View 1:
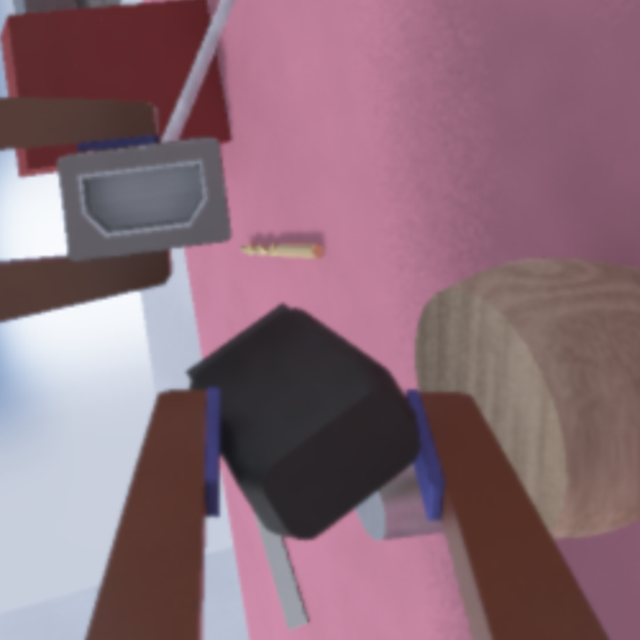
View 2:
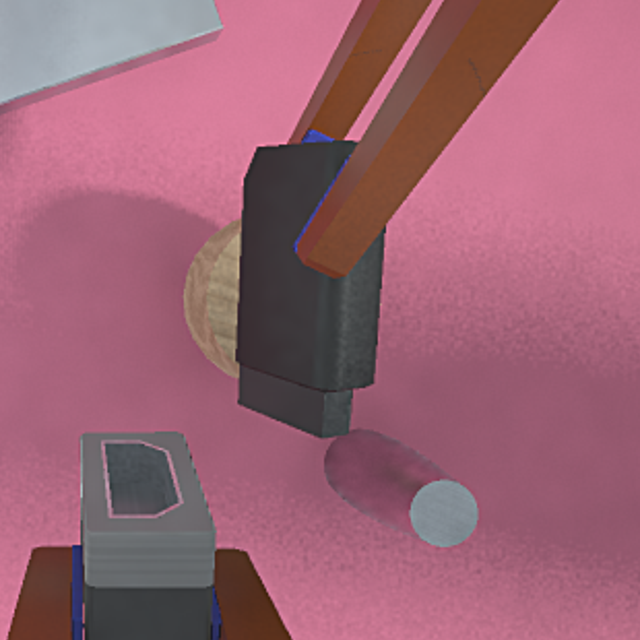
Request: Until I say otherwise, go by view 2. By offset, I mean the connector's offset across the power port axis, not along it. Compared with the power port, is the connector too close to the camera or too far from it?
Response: Too far
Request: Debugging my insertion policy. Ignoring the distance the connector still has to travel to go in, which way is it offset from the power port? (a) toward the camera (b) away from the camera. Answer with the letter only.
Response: b
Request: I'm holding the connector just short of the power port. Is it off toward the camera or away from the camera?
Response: It's off away from the camera.
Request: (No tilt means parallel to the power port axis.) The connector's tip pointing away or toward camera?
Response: toward
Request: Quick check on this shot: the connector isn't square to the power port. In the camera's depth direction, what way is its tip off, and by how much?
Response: Toward the camera, 9°
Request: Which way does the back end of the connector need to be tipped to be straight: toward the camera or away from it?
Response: The back end needs to be tipped toward the camera.
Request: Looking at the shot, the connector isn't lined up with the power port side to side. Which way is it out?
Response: Right
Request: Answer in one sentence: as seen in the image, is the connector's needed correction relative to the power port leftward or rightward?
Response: Its needed correction is leftward.
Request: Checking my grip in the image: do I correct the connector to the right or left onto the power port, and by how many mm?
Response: Left, 26.4 mm
